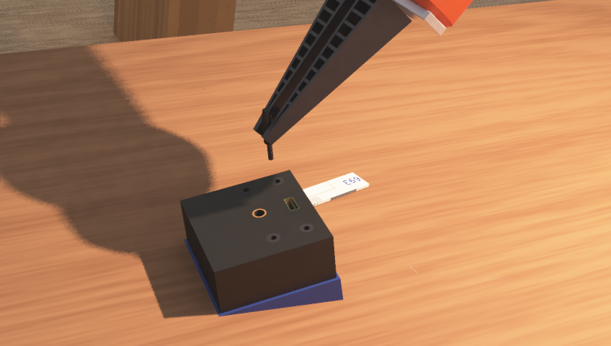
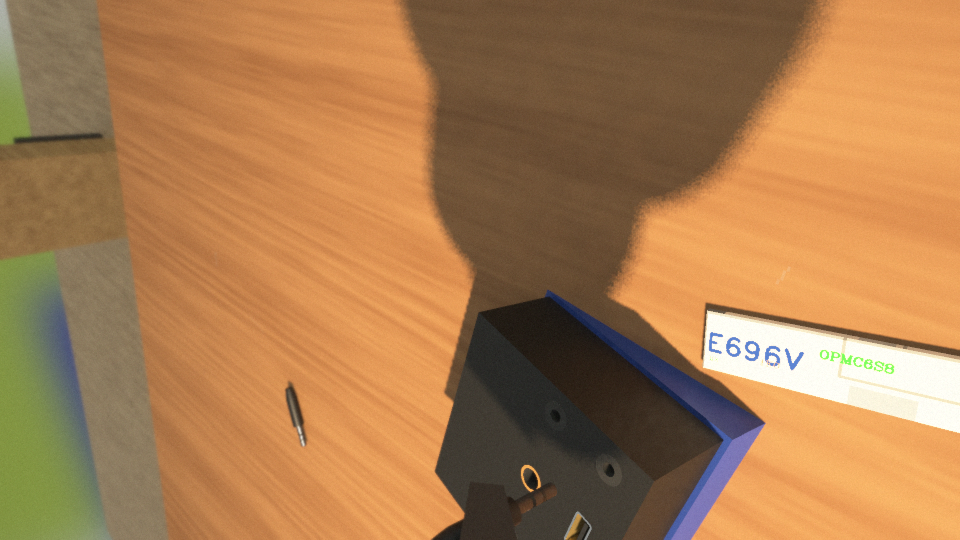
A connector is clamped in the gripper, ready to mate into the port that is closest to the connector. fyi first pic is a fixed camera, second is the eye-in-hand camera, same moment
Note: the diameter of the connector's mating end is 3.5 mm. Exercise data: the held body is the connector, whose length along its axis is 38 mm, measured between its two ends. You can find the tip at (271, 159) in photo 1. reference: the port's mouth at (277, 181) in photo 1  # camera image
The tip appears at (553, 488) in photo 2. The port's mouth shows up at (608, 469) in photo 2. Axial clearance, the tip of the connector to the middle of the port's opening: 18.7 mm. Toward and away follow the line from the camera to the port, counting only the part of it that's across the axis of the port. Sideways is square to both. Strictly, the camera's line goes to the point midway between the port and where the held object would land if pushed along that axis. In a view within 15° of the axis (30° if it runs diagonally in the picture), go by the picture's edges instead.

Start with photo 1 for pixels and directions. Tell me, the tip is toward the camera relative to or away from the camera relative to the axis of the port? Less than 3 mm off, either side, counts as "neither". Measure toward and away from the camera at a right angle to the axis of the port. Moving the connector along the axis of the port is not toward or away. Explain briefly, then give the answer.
Photo 1: tip at (271, 159), port at (277, 181)
Photo 2: tip at (553, 488), port at (608, 469)
Let g be the gap along the axis, d the offset away from photo 1's camera, and s the offset to the right in photo 1
s ≈ -2.4 mm
In photo 1 it looks 14.6 mm out along the axis: 0.81 g + 0.58 d = 14.6
In photo 2 it looks 14.6 mm out along the axis: 0.73 g - 0.67 d - 0.11 s = 14.6
Solving: g = 18.7 mm, d = -1.0 mm
=> neither
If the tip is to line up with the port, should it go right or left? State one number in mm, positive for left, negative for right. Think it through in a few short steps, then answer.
Tip at (271, 159), port at (277, 181)
Gap along the axis ≈ 18.7 mm
Pushed straight in, it lands at (273, 182)
Its miss has a component of 3.7 px left
Scale that way ≈ 1.52 px/mm
Offset = 3.7 / 1.52 = 2.4 mm
=> -2.4
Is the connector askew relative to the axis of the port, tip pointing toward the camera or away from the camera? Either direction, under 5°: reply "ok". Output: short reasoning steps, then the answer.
If it were straight, the connector would be seen about 55° from end-on
It's seen about 54° from end-on
Its tail end leans 55 - 54 = 1° toward the camera, so its tip points away from the camera
=> ok
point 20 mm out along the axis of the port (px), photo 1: (274, 156)
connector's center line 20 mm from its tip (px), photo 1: (268, 134)
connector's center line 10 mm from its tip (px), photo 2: (524, 503)
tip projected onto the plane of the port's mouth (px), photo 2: (601, 463)
